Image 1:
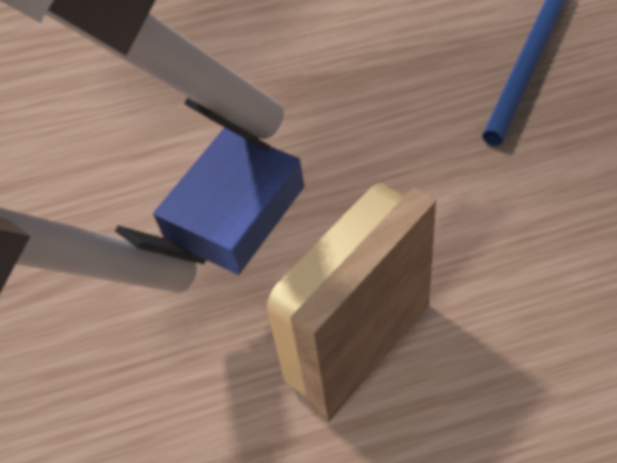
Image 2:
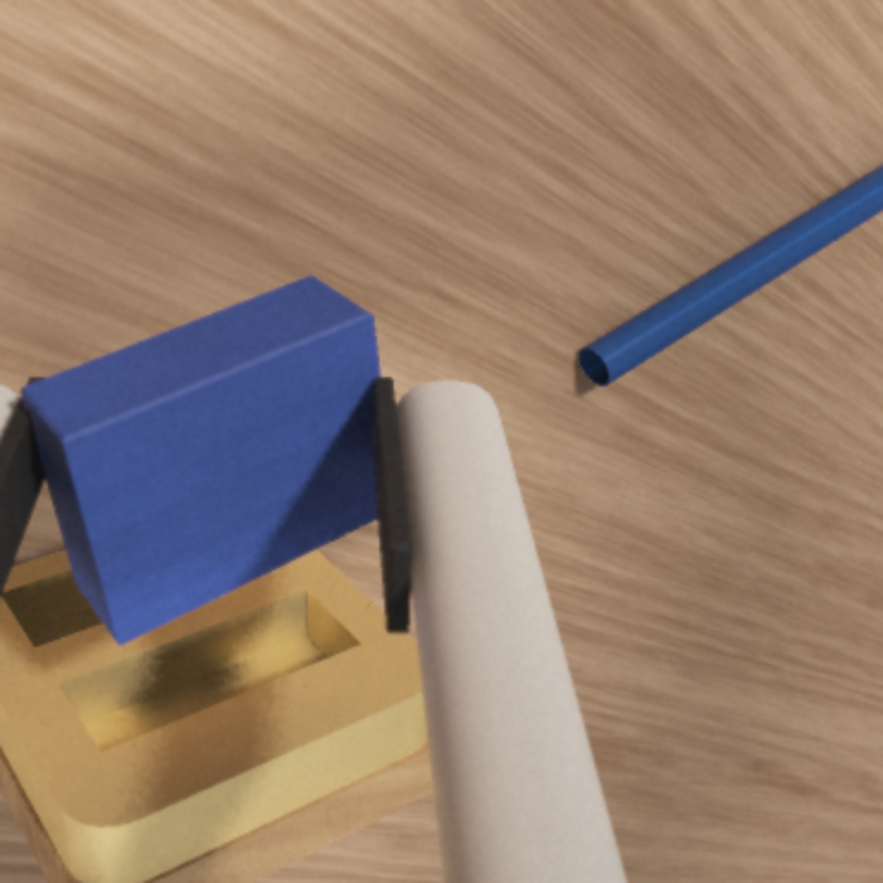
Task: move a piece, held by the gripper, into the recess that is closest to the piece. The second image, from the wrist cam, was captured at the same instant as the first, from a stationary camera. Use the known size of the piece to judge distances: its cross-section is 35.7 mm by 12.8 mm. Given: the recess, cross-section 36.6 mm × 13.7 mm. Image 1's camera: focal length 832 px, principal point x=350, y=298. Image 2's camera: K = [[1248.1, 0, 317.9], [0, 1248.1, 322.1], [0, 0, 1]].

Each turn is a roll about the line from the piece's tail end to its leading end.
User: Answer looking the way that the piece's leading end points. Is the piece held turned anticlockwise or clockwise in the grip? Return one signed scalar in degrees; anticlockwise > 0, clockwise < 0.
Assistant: 31
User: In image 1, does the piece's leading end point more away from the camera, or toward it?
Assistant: Toward
